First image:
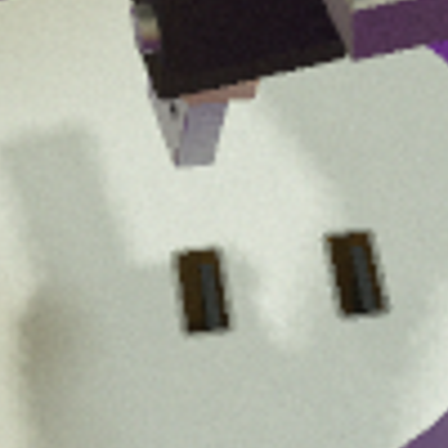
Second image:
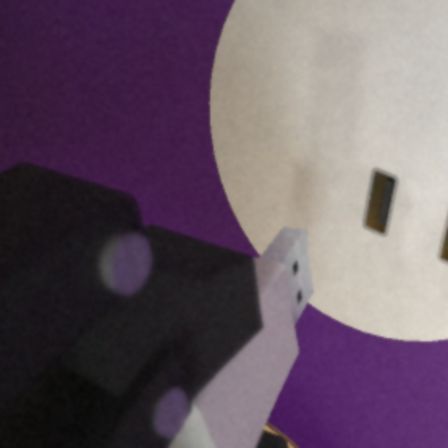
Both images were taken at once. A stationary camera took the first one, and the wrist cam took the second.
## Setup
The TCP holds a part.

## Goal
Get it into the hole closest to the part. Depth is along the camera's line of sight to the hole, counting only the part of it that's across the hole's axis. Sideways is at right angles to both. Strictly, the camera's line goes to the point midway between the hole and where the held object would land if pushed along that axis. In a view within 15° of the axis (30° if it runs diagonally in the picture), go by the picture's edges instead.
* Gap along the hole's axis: 26 mm
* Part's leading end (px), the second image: (298, 259)
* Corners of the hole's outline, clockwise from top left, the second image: (375, 170), (396, 178), (384, 234), (365, 225)
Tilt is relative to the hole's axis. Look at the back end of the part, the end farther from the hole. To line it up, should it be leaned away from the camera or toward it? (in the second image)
Away
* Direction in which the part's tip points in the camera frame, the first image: [-0.17, 0.71, 0.68]
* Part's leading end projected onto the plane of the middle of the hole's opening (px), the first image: (190, 290)
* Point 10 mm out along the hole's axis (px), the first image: (198, 230)
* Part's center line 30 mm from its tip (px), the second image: (217, 395)
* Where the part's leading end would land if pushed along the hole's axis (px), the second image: (374, 199)
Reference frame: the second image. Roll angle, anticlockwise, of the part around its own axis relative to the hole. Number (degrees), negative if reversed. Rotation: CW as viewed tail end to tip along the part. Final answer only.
+9
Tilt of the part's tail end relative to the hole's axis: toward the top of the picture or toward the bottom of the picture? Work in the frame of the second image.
Down
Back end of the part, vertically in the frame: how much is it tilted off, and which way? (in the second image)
11°, down
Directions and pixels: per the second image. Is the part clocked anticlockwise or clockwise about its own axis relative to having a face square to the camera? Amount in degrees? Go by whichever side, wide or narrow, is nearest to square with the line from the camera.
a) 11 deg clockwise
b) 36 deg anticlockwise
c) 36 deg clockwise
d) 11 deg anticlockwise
b
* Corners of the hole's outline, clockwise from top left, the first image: (175, 253), (217, 249), (229, 328), (187, 333)
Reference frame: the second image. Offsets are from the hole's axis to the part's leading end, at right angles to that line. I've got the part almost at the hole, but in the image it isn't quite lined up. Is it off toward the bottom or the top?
top
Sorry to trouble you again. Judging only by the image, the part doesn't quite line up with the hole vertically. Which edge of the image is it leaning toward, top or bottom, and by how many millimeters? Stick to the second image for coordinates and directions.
Top, 1 mm
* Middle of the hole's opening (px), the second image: (379, 202)
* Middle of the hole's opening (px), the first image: (202, 290)
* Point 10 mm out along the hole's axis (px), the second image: (353, 223)
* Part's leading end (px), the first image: (179, 127)
